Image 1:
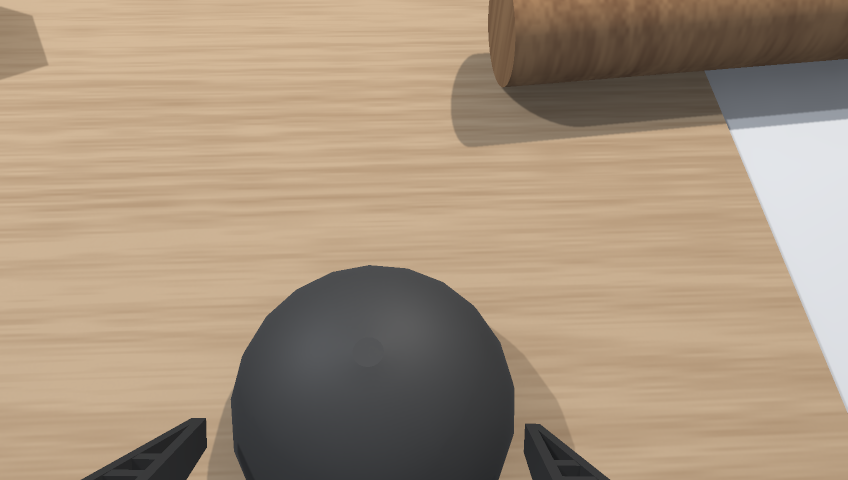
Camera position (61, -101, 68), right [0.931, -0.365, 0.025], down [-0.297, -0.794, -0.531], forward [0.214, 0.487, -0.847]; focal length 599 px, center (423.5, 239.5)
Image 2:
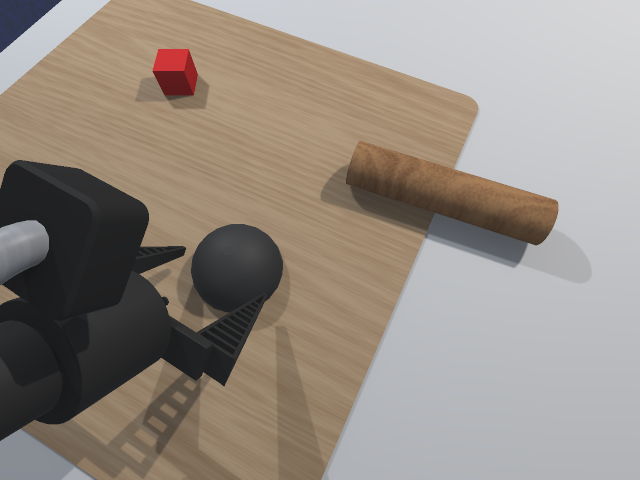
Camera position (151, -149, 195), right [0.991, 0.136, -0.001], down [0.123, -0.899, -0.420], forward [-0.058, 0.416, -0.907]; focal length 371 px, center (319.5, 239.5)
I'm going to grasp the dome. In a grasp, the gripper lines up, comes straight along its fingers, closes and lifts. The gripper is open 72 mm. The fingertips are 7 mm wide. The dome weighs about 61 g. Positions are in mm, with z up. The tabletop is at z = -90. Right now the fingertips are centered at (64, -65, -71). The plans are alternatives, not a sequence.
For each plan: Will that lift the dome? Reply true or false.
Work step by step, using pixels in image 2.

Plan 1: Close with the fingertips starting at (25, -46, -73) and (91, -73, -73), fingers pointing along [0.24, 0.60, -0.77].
Open fingertips: (180, 245) and (256, 288)
Their height above the table: 17 mm
Way in: a finger hits the dome at (251, 294).
Answer: false

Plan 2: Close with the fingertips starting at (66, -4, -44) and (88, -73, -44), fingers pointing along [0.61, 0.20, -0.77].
Open fingertips: (236, 187) and (244, 275)
Their height above the table: 46 mm
Way in: clear.
Between the pads: nothing. They close 10 mm to the side of it.
Answer: false
